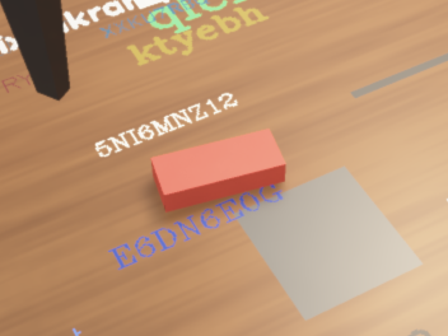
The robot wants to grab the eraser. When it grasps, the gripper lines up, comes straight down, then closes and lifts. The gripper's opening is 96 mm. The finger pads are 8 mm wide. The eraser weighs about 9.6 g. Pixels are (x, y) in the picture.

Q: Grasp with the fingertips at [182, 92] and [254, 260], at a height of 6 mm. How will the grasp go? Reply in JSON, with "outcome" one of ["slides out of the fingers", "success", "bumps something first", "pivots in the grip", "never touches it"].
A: {"outcome": "success"}
